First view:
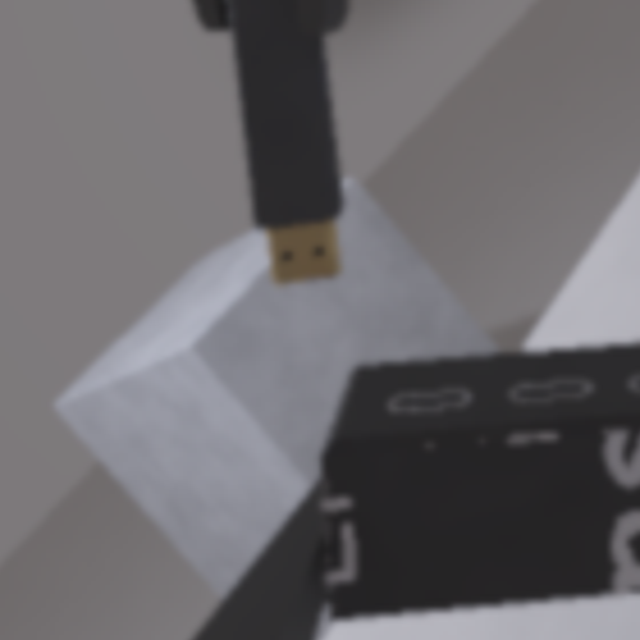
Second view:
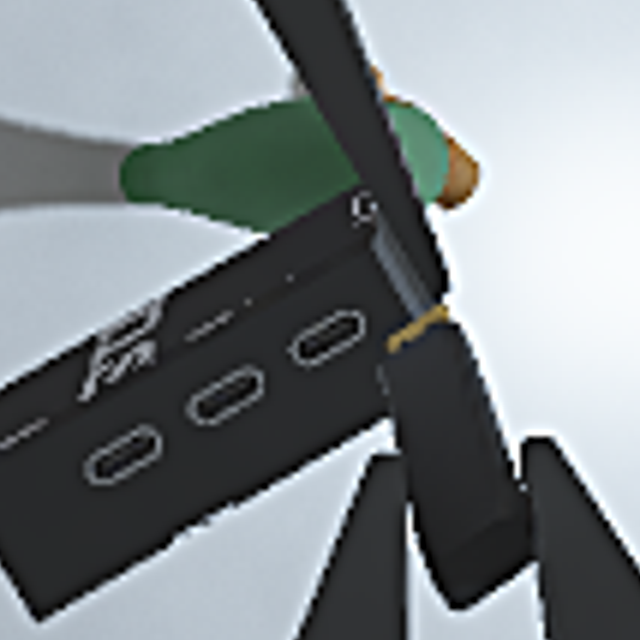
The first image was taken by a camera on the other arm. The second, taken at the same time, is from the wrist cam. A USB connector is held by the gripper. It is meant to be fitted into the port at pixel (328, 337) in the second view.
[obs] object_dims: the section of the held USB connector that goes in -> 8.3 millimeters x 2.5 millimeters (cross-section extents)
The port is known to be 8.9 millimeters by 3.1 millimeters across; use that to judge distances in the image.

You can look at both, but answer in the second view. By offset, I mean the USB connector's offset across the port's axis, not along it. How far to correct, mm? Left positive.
11.0 mm
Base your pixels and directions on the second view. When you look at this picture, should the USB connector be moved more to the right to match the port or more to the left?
left
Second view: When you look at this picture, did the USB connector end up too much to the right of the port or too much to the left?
right
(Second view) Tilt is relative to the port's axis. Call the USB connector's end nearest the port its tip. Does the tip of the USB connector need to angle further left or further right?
Further right
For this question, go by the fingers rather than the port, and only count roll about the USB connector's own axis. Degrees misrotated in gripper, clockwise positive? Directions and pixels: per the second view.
-28°
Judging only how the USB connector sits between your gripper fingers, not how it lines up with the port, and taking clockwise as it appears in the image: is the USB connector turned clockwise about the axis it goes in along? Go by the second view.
No
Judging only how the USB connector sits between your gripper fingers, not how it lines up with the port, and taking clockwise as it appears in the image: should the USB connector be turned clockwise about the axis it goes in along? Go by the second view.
Yes
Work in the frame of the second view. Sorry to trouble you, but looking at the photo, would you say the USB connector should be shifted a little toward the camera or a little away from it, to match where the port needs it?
away
